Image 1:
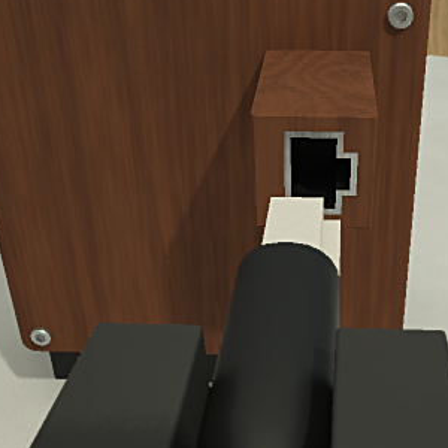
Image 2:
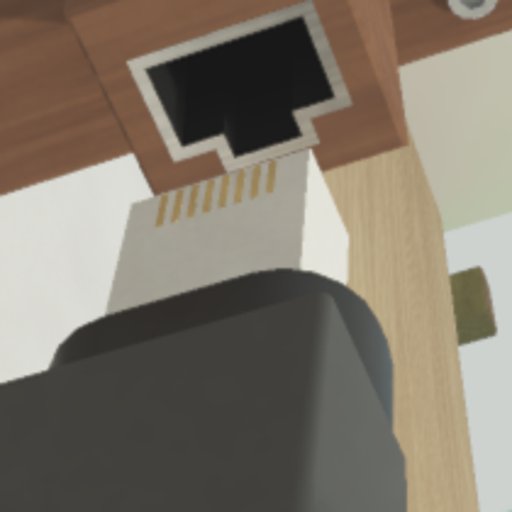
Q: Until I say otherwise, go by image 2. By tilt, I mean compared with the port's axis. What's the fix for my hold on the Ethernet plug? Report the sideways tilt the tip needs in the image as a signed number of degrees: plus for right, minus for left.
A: -3°
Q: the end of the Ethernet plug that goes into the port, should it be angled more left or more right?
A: left
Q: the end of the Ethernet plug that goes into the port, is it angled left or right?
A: right
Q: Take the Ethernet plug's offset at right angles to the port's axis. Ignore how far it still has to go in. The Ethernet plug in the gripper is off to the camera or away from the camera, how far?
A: To the camera, 1.8 mm.
